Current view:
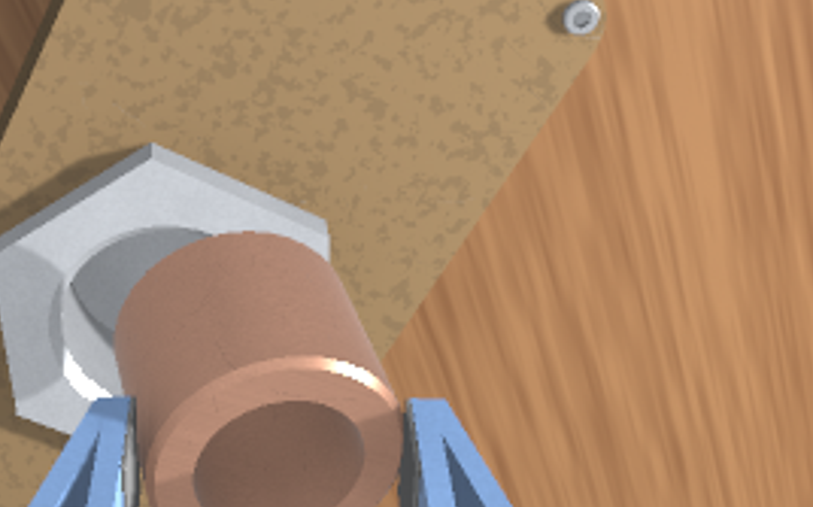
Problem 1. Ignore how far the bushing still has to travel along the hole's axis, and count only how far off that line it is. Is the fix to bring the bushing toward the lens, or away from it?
Away from the lens, 14.8 mm.

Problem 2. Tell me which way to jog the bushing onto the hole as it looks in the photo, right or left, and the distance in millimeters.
Left, 10.5 millimeters

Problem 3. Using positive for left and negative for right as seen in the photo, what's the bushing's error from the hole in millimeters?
-10.5 mm

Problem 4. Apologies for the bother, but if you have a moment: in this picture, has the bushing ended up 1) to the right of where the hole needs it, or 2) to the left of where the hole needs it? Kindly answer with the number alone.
1

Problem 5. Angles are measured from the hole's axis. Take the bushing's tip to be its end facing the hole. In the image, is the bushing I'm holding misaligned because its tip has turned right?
No

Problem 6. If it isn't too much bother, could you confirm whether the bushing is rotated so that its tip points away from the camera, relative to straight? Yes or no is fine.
No

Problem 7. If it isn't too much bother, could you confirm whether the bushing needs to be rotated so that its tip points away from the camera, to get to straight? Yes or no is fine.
Yes
